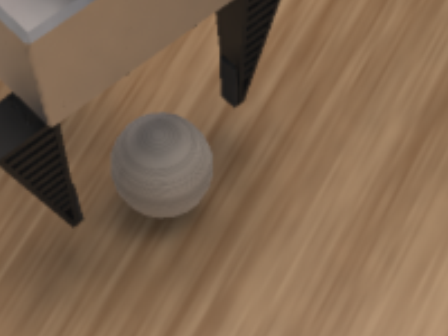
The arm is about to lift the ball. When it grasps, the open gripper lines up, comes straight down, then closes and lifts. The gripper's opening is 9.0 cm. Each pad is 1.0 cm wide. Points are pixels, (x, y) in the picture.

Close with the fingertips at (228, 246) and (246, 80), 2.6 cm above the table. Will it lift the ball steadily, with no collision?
No.
